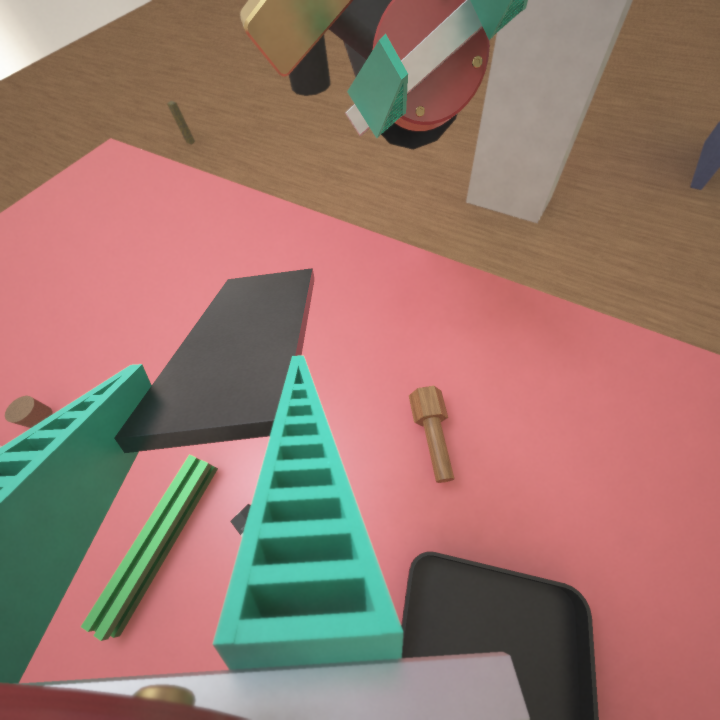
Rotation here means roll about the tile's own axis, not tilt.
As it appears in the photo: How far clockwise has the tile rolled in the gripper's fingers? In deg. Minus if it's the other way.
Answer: -5
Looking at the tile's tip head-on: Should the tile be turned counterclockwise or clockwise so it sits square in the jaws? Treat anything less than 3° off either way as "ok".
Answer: Counterclockwise
